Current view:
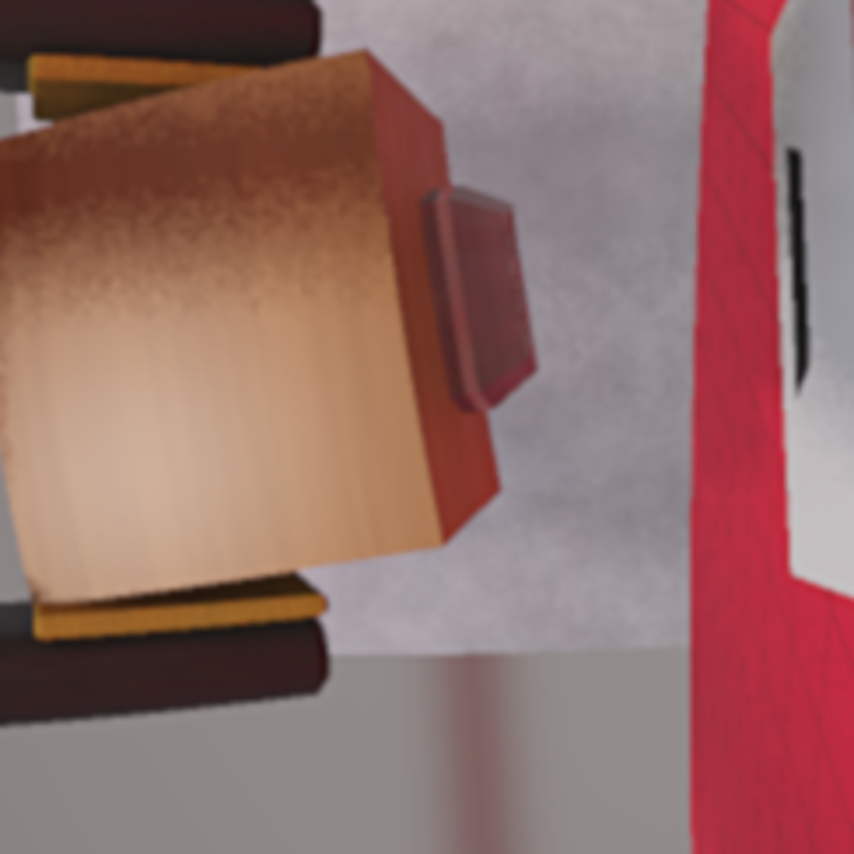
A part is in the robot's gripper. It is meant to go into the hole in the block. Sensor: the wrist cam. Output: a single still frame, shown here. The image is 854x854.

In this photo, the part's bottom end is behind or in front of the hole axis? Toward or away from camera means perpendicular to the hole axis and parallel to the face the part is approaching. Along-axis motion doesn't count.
Behind
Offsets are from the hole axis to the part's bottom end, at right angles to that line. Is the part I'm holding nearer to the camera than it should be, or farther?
It's farther than it should be.
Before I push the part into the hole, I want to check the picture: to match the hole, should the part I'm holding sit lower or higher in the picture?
higher
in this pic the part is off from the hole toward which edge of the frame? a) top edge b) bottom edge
b
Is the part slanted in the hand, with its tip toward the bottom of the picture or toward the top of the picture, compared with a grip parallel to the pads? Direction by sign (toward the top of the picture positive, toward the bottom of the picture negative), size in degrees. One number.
+9
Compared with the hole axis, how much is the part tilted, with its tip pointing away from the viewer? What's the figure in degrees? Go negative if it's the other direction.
-4
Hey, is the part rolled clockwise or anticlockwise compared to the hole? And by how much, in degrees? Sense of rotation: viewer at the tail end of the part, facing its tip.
7° clockwise
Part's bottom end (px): (522, 285)
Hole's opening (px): (798, 263)
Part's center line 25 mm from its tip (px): (301, 326)
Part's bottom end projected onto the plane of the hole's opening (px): (786, 283)
